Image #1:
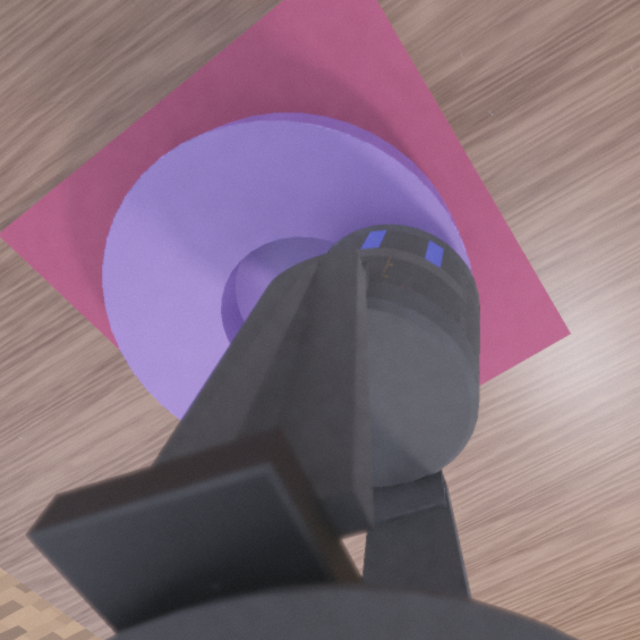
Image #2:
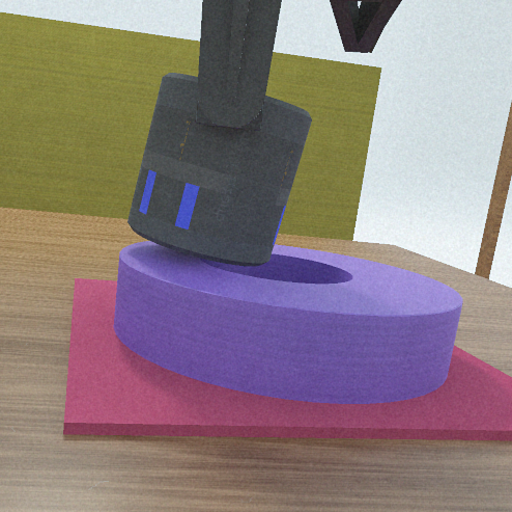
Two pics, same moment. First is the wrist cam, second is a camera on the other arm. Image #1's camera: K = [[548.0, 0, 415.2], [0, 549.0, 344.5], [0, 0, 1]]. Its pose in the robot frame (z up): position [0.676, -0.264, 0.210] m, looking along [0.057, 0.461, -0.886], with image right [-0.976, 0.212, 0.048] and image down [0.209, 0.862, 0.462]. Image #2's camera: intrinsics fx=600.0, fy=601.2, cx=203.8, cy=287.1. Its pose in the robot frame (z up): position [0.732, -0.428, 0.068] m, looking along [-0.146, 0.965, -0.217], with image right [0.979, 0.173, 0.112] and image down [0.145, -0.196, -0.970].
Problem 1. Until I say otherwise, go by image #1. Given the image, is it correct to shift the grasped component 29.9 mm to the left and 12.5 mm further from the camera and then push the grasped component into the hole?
Not yet. Tilt the grasped component's back end 8 deg to the right and 3 deg nearer to the camera, pivoting on its leading end. Then make that move, and guide it straight in.
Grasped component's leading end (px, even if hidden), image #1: [394, 305]
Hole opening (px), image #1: [307, 319]
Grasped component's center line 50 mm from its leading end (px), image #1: [369, 383]
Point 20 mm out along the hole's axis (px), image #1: [300, 345]
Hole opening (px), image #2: [275, 265]
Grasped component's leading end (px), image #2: [197, 243]
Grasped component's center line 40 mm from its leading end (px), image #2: [224, 146]
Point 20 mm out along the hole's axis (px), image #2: [282, 216]
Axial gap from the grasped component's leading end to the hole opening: 4.5 mm
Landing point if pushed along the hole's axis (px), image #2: [196, 254]
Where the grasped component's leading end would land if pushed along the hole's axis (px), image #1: [394, 300]

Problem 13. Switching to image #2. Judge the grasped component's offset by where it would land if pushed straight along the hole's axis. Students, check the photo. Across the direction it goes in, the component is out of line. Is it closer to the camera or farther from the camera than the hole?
Farther

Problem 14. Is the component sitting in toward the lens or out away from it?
out
